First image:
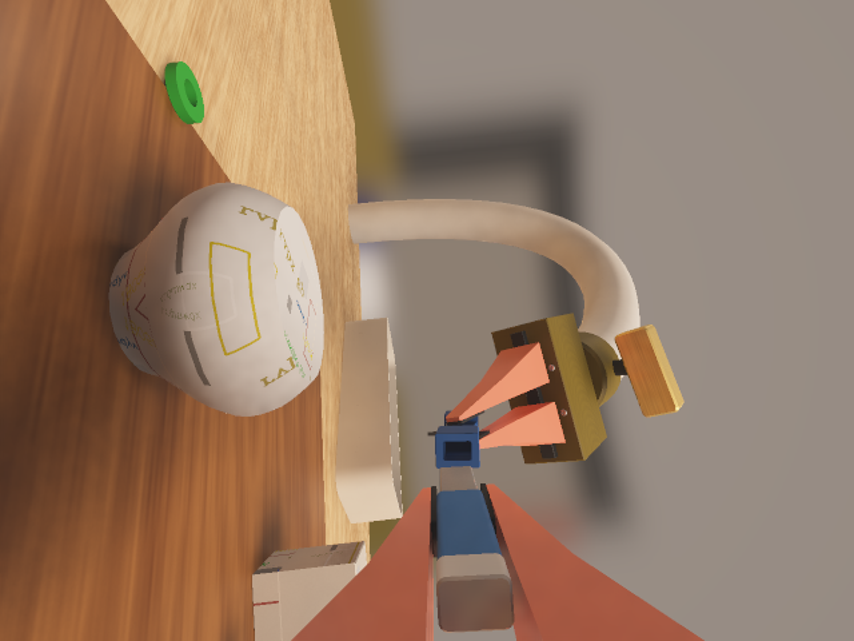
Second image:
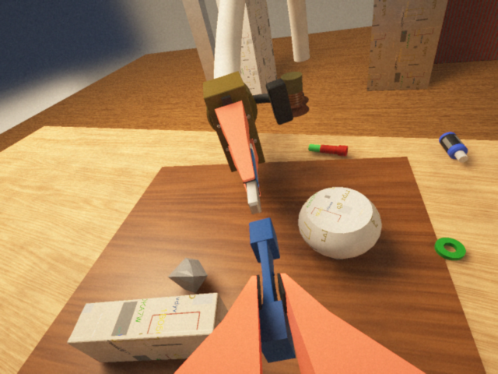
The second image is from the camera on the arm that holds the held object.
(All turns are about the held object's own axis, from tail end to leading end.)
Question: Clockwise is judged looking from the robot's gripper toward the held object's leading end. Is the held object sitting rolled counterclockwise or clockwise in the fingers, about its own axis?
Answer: Counterclockwise

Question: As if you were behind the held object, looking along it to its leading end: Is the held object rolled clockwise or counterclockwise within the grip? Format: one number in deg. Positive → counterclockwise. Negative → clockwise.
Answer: 12

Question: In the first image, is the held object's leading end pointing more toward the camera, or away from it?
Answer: Toward

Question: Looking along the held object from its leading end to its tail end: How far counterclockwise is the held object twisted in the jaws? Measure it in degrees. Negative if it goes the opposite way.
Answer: -12
